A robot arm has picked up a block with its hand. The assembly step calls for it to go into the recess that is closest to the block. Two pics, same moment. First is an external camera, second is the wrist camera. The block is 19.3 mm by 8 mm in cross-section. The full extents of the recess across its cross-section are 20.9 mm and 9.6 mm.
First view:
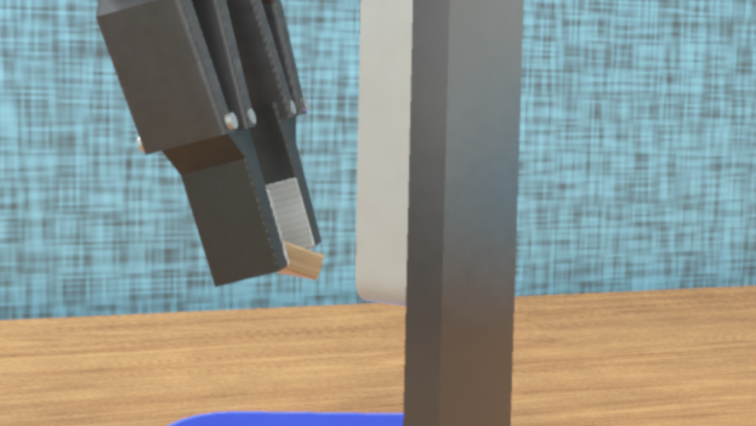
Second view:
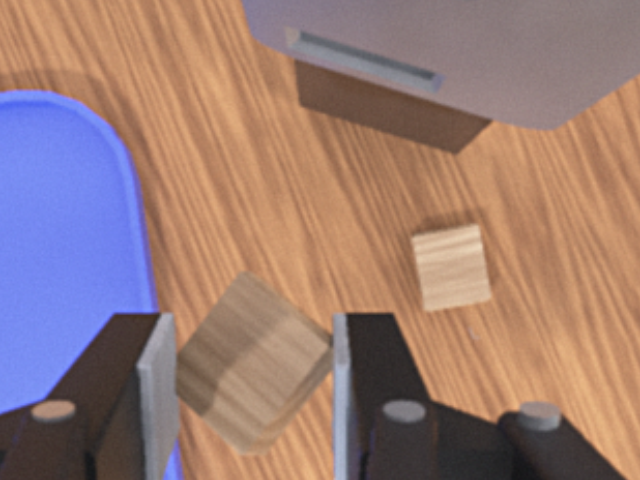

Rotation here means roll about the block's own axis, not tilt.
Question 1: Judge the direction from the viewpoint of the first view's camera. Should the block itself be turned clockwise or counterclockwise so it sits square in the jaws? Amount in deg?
Counterclockwise, 25.8°
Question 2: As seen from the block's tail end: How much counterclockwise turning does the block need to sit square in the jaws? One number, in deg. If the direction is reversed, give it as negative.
-25.8
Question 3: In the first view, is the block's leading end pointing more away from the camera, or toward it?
Toward
